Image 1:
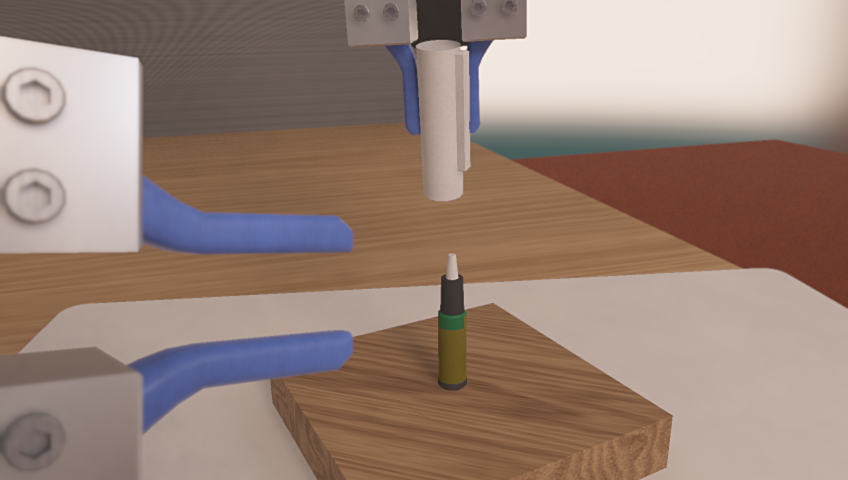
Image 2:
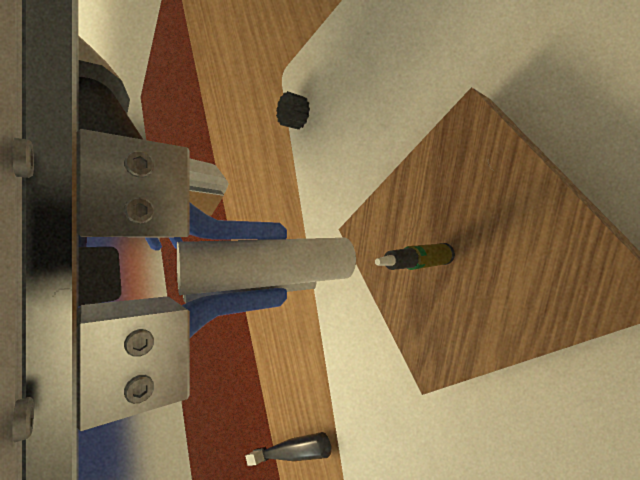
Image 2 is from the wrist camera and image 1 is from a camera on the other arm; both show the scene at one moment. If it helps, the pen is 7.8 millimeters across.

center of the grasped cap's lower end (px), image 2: (344, 257)
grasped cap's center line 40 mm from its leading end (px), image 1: (438, 63)
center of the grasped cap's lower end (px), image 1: (443, 193)
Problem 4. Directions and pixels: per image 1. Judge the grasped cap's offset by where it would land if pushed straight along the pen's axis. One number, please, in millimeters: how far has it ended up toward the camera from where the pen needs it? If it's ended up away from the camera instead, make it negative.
-4 mm
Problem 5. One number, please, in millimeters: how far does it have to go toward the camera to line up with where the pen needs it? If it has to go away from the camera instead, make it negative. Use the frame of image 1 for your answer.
+4 mm
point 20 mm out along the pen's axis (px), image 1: (451, 192)
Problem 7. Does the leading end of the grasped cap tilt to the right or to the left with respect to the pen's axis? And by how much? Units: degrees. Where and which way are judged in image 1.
right, 1.3°
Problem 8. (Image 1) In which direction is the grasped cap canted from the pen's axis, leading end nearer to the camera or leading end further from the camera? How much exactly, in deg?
further, 11.7°
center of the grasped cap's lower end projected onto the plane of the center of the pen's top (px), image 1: (443, 250)
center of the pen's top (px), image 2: (377, 261)
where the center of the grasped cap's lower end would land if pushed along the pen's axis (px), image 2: (385, 254)
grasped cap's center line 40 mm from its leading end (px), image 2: (201, 267)
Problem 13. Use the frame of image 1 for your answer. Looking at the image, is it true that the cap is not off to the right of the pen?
Yes
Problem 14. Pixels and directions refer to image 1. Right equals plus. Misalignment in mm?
-3 mm
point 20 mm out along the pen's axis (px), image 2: (334, 267)
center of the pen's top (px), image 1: (452, 254)
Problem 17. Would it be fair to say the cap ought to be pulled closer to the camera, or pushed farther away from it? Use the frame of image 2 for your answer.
pushed
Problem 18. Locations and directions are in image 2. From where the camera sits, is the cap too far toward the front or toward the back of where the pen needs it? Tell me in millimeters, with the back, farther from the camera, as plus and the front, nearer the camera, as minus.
-4 mm
